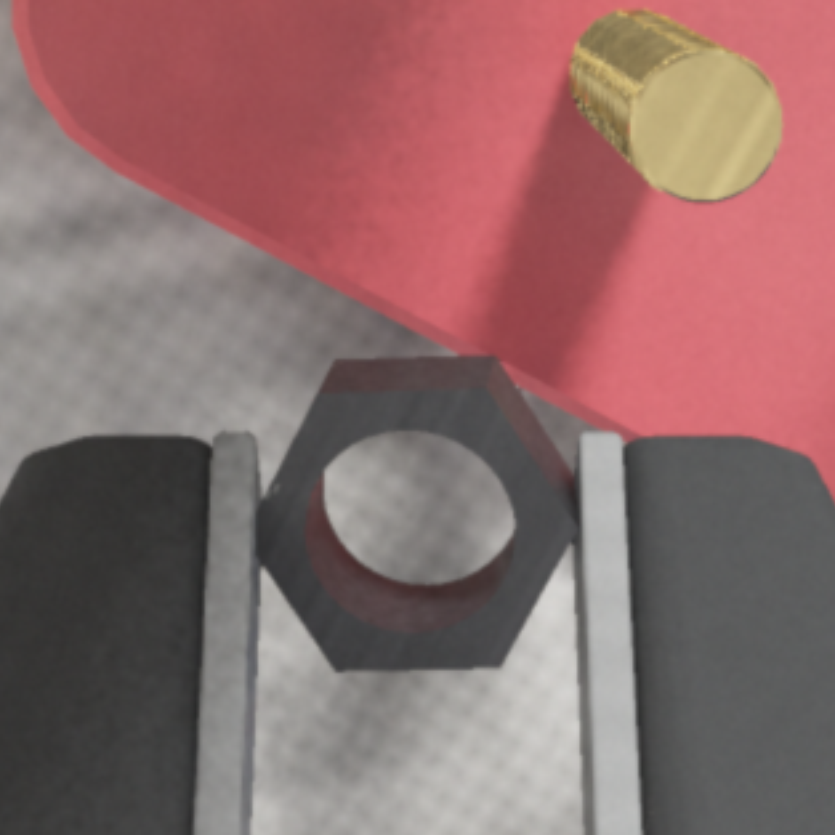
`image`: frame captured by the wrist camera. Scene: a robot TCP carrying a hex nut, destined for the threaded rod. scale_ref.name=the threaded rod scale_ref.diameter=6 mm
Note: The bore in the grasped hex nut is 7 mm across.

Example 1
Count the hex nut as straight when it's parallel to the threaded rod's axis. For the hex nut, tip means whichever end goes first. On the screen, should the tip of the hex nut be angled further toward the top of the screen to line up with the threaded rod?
No
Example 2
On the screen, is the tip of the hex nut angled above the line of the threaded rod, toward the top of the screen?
Yes
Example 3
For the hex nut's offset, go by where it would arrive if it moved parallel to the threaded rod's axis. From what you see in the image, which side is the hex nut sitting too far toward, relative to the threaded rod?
The left
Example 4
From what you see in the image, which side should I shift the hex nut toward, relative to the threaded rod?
The right
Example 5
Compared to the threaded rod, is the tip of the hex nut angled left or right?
Right.
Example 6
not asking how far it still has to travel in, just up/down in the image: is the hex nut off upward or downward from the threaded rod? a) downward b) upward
a
